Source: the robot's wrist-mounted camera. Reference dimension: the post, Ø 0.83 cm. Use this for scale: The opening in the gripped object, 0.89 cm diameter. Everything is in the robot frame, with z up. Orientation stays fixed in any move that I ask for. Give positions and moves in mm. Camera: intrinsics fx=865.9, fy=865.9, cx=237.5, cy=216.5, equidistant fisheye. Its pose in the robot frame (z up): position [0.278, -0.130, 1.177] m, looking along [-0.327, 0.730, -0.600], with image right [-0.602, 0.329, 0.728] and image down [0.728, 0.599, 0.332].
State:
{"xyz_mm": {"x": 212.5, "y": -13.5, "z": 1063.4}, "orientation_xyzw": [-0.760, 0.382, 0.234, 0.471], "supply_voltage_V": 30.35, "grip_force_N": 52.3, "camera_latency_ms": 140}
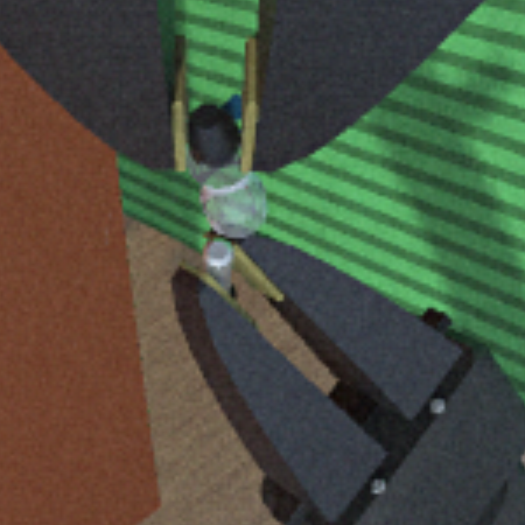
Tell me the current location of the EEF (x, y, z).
{"x": 212.5, "y": -13.5, "z": 1063.4}
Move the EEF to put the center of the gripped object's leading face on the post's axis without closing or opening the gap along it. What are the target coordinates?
{"x": 216.9, "y": -14.4, "z": 1061.6}
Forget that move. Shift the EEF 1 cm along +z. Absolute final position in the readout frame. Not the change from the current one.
{"x": 212.5, "y": -13.5, "z": 1073.4}
